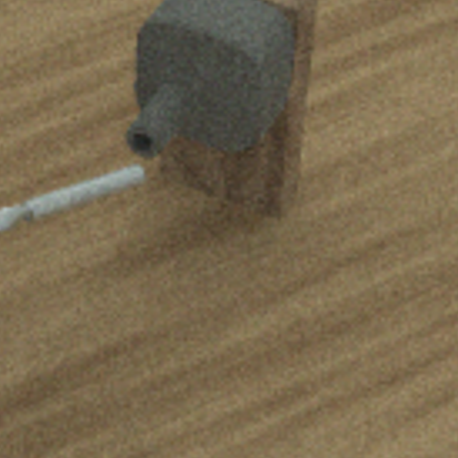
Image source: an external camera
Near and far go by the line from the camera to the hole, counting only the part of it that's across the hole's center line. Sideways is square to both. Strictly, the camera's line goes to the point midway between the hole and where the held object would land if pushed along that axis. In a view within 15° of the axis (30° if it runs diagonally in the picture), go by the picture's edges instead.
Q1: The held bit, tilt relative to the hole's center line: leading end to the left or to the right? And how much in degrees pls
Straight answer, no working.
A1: 30° right
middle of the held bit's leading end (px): (141, 174)
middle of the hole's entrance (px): (142, 142)
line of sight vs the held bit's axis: 64°
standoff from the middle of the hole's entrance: 9.5 mm
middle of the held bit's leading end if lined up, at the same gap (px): (124, 165)
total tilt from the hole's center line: 32°
